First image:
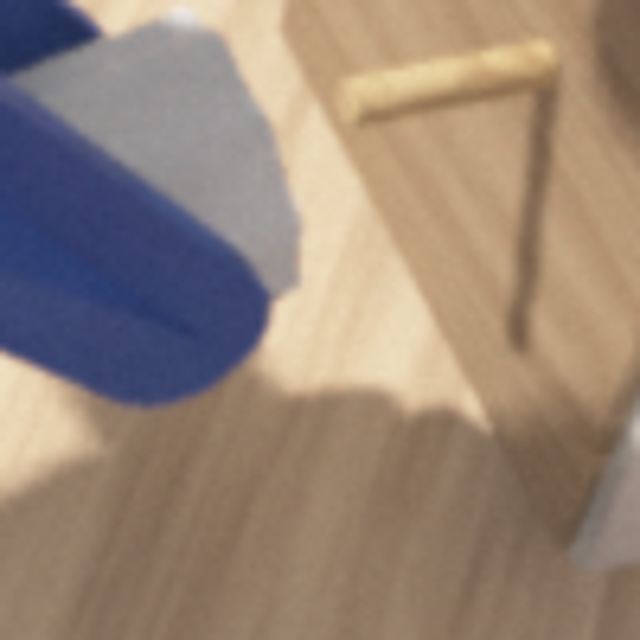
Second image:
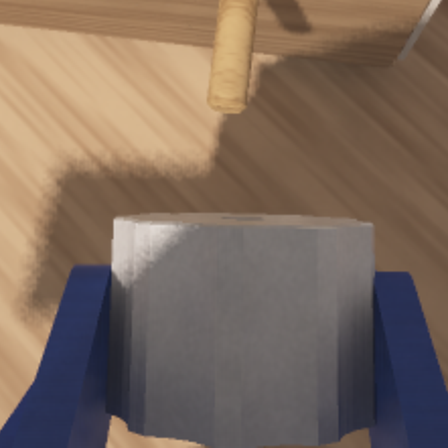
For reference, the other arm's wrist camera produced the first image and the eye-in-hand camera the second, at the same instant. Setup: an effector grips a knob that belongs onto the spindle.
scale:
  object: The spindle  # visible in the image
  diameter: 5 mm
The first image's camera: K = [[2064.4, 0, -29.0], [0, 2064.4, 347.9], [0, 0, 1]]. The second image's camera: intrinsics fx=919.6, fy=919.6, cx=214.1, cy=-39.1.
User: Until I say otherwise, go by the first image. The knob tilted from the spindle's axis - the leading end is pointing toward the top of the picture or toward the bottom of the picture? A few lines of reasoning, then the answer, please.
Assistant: Leading end at [238, 151]
10 mm back along its center line: [146, 188]
If it were straight, that would be at [142, 170]
The difference has a component of 18.4 px toward the bottom of the picture
At about 10.2 px/mm, that's 18.4 / 10.2 = 1.8 mm
Its back end leans asin(1.8 / 10) = 10° that way, so its leading end points toward the top of the picture
Answer: Up

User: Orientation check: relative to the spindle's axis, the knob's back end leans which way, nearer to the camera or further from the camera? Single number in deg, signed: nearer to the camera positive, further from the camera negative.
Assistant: -3

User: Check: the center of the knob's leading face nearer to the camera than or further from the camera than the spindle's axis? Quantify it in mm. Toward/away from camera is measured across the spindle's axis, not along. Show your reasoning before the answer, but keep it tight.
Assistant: The first image: leading end at [238, 151], spindle at [344, 105]
The second image: leading end at [243, 218], spindle at [225, 109]
Let g be the gap along the axis, d the offset away from the first image's camera, and s the offset downward in the first image
s ≈ 2.4 mm
In the first image it looks 10.9 mm out along the axis: 0.93 g + 0.36 d = 10.9
In the second image it looks 3.5 mm across the axis (right is positive): -0.64 d + 0.77 s = 3.5
Solving: g = 12.7 mm, d = -2.6 mm
Answer: Nearer, 2.6 mm
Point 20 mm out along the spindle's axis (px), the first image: [156, 142]
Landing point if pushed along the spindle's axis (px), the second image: [254, 112]
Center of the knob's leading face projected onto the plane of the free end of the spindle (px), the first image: [358, 126]

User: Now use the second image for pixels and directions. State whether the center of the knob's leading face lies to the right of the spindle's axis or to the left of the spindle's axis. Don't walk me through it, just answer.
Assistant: Right

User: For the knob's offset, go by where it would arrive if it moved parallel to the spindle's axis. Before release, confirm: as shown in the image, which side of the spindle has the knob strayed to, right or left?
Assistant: Right
